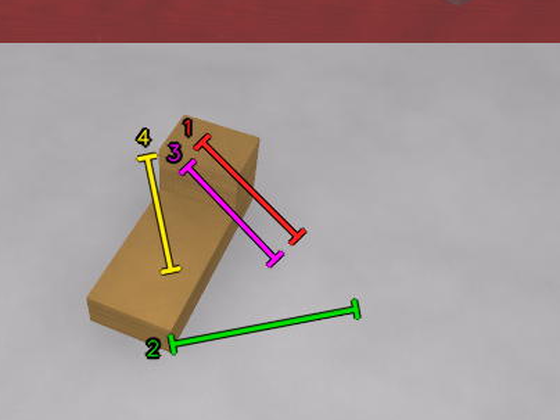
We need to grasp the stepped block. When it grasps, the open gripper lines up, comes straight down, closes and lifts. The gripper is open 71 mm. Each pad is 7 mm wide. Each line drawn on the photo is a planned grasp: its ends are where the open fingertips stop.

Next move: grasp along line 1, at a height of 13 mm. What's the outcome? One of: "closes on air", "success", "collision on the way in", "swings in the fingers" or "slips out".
slips out
